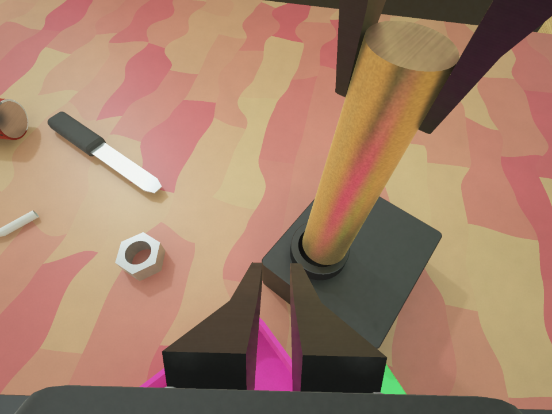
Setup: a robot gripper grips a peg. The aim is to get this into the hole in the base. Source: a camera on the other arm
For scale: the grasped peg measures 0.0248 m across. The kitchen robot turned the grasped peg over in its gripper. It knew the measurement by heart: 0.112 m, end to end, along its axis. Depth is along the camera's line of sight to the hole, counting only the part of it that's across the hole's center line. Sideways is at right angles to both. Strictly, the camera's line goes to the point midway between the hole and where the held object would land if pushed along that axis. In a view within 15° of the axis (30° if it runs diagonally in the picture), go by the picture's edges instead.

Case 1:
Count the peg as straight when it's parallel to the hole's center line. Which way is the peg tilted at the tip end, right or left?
Left
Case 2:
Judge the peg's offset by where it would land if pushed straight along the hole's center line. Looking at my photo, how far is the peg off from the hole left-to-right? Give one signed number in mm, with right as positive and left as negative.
+1.9 mm
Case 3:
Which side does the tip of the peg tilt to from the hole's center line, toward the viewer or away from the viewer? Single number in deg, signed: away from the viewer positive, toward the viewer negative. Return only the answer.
-4
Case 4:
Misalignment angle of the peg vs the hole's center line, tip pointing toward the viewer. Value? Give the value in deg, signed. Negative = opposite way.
4
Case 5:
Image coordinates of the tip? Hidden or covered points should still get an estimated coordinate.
(324, 244)
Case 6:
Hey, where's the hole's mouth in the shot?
(320, 245)
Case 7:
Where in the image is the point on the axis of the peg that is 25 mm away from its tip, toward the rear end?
(335, 220)
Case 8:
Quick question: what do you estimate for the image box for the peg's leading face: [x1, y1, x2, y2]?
[302, 224, 346, 264]
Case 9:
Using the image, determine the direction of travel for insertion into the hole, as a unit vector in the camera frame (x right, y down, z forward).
[-0.02, 0.53, 0.85]
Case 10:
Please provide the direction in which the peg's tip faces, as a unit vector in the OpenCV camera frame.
[-0.08, 0.57, 0.82]
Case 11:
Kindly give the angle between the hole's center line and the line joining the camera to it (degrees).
26
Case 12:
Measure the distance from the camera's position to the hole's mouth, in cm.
18.1 cm
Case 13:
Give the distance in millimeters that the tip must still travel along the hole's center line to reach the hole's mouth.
3.0 mm
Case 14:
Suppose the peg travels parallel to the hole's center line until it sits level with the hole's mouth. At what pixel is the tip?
(323, 246)
